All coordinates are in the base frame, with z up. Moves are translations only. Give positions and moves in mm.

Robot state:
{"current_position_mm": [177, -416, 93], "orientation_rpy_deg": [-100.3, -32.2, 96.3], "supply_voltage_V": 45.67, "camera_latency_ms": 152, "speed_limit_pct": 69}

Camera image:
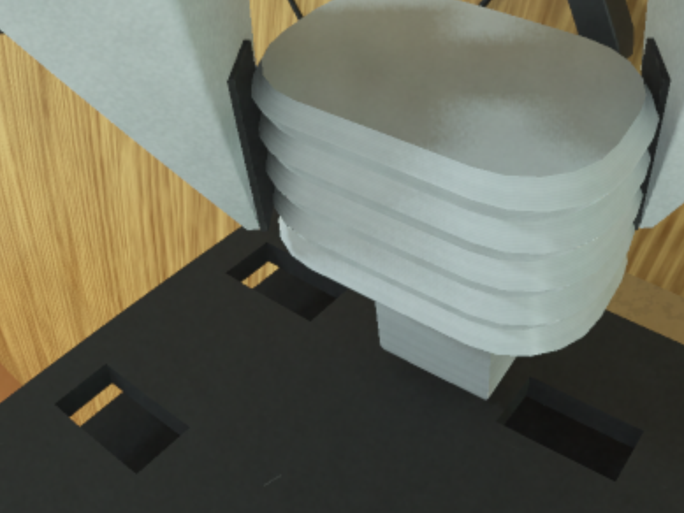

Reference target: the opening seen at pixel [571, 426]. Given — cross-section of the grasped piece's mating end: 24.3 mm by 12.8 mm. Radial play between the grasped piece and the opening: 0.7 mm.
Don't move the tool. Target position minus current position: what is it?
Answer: [0, 0, 0]
